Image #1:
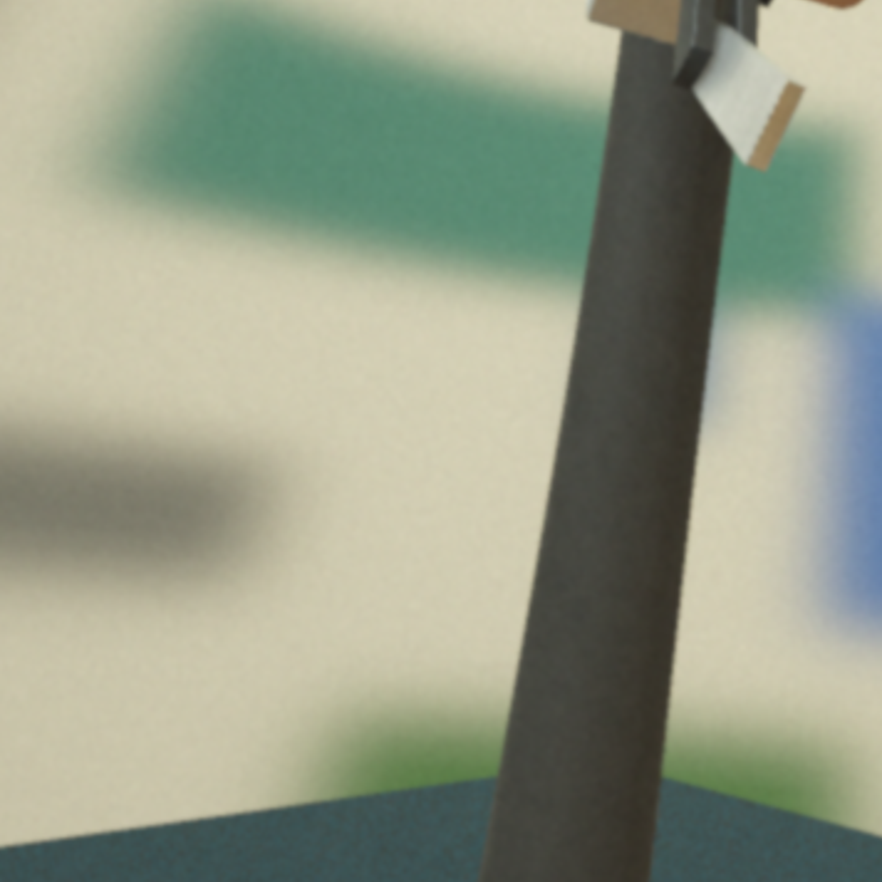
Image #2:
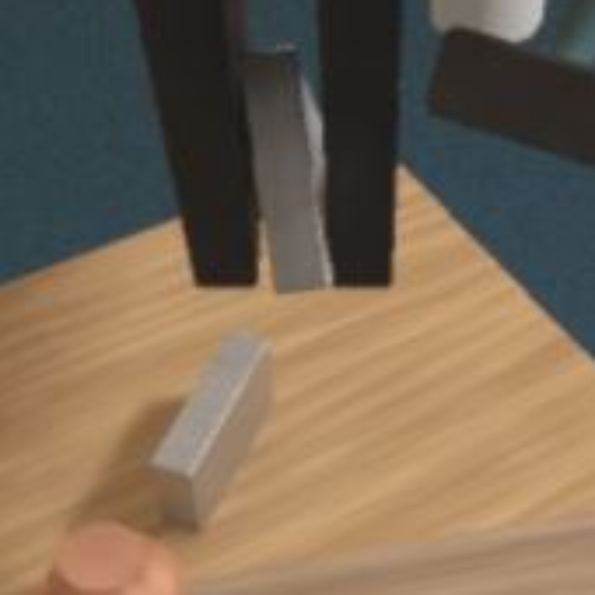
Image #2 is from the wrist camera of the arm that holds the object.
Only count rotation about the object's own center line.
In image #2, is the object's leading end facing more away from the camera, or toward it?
away
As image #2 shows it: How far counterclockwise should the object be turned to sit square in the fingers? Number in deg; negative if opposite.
-8
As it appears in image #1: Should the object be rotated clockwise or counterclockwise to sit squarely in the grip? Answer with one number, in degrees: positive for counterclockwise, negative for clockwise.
+8
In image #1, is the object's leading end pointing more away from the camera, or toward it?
toward
